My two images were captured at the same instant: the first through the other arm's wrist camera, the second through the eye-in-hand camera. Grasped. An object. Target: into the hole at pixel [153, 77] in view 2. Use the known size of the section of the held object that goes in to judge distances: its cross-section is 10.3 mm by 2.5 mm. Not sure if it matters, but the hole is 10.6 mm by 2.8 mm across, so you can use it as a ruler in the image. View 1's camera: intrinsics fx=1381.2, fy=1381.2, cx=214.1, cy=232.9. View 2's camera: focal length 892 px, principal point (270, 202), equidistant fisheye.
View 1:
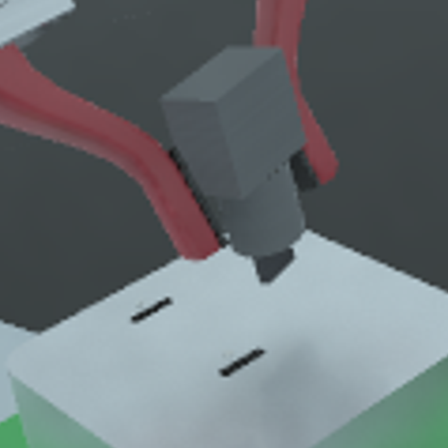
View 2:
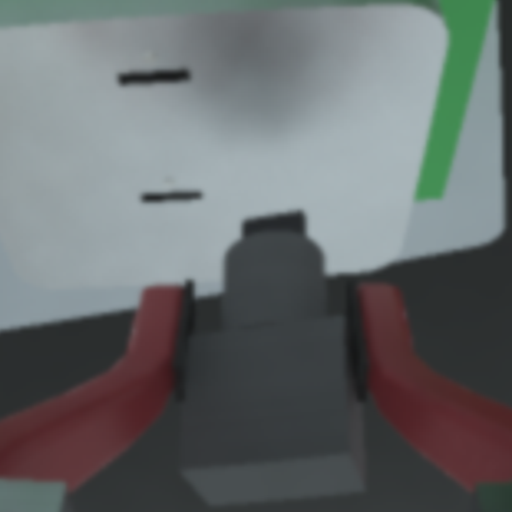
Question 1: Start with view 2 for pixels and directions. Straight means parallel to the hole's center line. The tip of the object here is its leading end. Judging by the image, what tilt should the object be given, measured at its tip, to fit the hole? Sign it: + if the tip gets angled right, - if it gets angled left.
-4.3°

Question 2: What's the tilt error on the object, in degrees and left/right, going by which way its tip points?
4.3° right

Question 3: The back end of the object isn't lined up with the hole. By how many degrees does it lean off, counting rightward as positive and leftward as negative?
-4.3°

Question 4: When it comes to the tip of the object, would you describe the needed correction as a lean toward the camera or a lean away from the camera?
Toward

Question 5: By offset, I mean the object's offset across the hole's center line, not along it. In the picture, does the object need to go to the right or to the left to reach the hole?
It needs to go to the left.

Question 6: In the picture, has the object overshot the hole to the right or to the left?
It has overshot to the right.

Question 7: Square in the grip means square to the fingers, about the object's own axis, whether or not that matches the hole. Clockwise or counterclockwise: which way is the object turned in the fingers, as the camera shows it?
counterclockwise

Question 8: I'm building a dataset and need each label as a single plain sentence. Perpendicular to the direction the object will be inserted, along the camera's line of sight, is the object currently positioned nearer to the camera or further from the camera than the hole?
It is positioned further from the camera.

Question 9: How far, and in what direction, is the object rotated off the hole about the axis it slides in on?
14.3 degrees counterclockwise

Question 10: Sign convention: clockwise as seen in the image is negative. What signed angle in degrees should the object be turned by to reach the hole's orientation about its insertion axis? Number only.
-14.3
